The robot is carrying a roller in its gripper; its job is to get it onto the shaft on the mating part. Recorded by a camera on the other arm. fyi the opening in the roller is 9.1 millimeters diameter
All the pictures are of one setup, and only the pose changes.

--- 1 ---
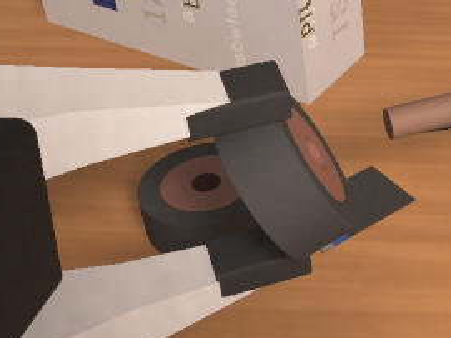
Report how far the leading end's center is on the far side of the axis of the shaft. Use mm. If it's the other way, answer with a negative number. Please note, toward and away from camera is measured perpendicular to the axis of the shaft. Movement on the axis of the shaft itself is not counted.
-2.3

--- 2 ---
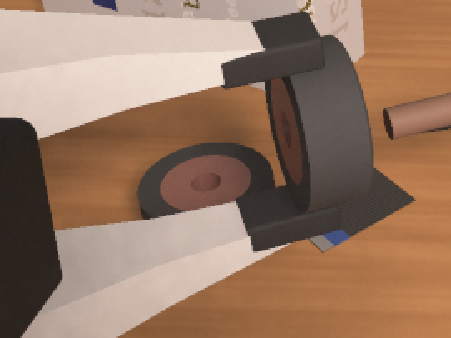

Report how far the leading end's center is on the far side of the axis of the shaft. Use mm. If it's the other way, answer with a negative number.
-1.1

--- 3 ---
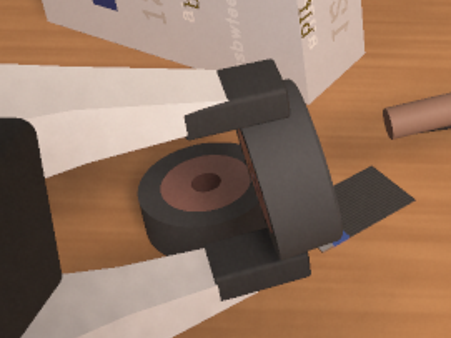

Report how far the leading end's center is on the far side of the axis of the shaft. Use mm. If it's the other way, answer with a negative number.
-1.7
